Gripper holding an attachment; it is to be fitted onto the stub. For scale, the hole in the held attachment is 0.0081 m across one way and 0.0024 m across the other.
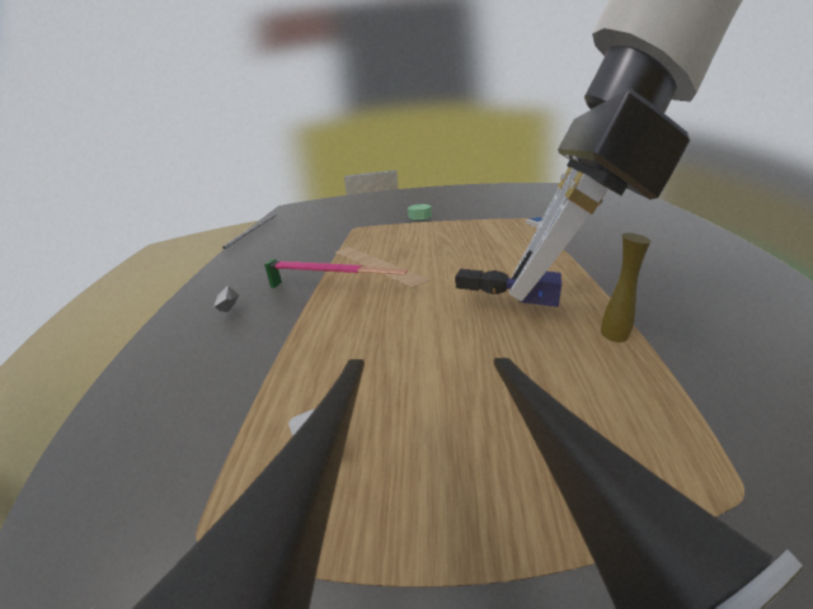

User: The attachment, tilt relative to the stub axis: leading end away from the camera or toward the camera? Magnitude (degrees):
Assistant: Away, 3°

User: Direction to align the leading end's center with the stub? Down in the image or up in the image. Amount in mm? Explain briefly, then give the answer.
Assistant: Leading end at (457, 278), stub at (406, 272)
Gap along the axis ≈ 40.7 mm
Pushed straight on, it lands at (404, 274)
Its miss has a component of 2.4 px down in the image
Scale that way ≈ 1.32 px/mm
Offset = 2.4 / 1.32 = 1.8 mm
So: Up, 1.8 mm

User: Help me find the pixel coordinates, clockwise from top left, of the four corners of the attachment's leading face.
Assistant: (460, 268), (460, 280), (454, 288), (454, 275)

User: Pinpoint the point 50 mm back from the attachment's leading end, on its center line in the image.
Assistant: (527, 285)

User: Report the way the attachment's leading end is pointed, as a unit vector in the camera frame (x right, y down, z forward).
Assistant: [-0.93, -0.12, 0.36]

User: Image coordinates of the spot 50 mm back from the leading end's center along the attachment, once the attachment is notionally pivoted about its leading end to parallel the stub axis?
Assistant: (527, 284)
